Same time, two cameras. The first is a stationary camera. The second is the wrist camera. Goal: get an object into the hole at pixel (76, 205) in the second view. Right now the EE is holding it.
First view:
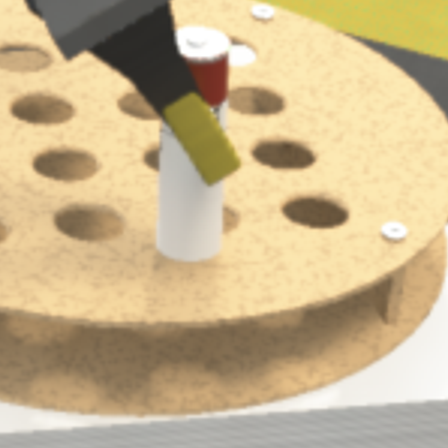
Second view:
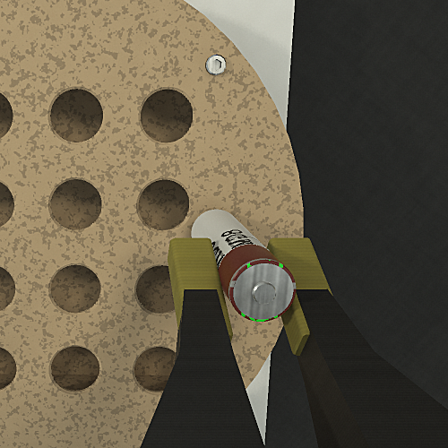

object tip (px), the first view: (188, 246)
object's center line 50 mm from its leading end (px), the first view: (196, 42)
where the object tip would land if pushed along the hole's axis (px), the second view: (213, 231)

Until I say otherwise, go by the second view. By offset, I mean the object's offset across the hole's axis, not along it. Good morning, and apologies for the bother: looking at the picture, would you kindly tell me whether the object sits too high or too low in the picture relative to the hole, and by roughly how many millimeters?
Too low, by 7.9 mm

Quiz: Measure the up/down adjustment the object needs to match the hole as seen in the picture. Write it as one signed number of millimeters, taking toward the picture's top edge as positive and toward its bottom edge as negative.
+7.9 mm
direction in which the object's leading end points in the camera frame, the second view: [0.03, -0.23, 0.97]

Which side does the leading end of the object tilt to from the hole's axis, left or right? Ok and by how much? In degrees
right, 1°

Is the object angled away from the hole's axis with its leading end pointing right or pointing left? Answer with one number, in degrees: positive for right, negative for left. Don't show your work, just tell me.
1
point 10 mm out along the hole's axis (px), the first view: (179, 120)
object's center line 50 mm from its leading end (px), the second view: (263, 291)
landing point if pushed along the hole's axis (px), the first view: (188, 252)
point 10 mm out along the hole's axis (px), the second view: (76, 210)

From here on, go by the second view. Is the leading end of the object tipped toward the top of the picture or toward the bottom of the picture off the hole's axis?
up
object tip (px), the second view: (215, 232)

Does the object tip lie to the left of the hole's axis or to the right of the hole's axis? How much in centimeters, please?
right, 4.15 cm

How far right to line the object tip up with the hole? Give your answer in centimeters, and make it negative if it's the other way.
-4.15
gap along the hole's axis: 0.17 cm
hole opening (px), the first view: (175, 157)
